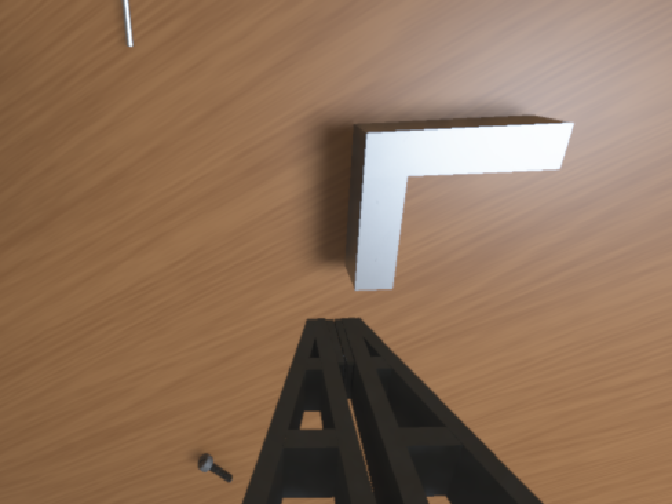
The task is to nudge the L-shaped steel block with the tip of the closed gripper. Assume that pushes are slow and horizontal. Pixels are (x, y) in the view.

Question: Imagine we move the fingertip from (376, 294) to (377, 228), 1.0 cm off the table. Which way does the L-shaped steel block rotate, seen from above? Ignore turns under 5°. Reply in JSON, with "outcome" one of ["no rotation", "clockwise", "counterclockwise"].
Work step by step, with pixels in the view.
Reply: In the view, it goes mostly up.
The center of mass is at (416, 180). Projected to the push's height, it's at (412, 177).
The push's line passes left of the center of mass.
Pushing up, left of the center of mass, turns it clockwise.
Answer: {"outcome": "clockwise"}
